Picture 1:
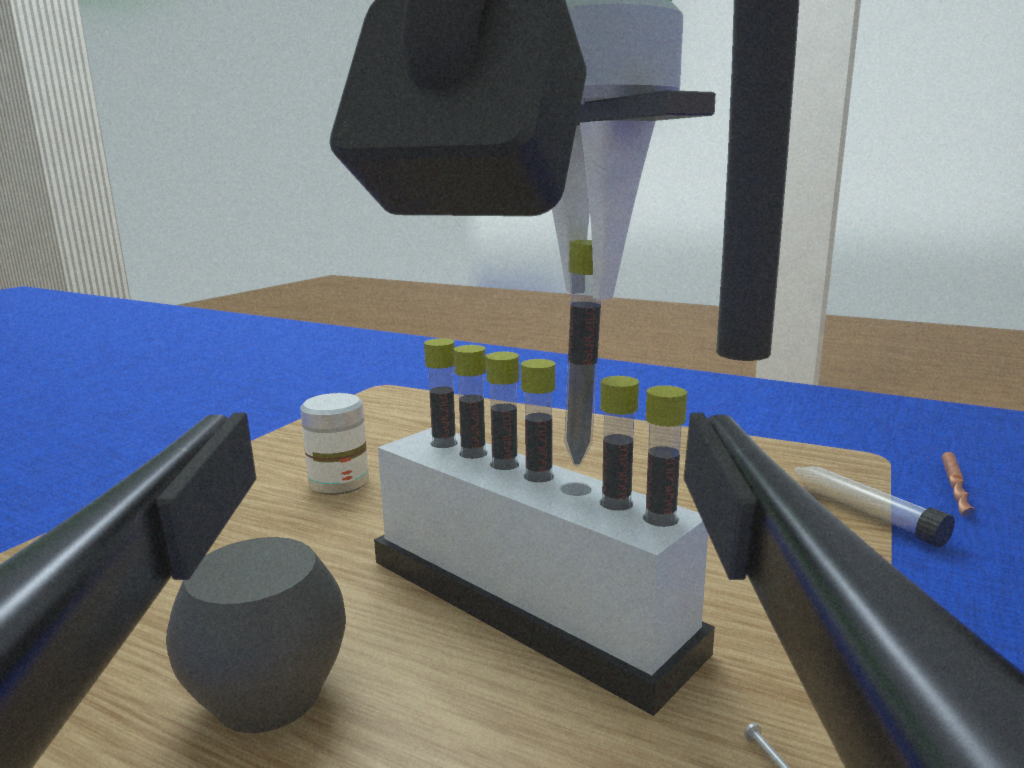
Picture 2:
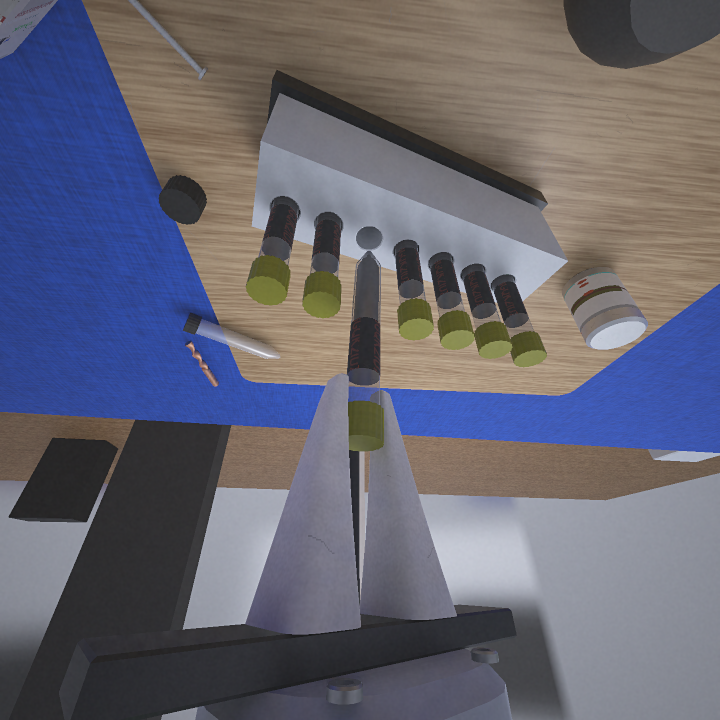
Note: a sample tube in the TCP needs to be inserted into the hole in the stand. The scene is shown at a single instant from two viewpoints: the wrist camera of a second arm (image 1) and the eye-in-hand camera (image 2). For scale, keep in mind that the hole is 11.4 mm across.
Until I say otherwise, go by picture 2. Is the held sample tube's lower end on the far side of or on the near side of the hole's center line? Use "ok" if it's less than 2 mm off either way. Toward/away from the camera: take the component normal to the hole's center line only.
ok
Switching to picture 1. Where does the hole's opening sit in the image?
[576, 488]
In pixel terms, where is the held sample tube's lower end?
[577, 465]
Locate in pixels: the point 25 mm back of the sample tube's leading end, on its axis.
[580, 401]
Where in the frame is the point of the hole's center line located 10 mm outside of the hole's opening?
[576, 463]
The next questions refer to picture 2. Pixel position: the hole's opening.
[369, 238]
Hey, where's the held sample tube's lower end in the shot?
[368, 253]
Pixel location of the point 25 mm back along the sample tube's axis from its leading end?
[367, 296]
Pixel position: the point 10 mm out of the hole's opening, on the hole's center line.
[369, 253]
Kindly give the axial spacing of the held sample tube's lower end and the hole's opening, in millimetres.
9.3
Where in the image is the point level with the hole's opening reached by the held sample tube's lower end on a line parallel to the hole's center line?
[368, 239]
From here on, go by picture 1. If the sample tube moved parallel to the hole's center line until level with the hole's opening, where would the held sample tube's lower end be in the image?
[576, 488]
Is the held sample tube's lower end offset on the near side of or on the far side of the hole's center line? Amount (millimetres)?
0.2 mm to the far side
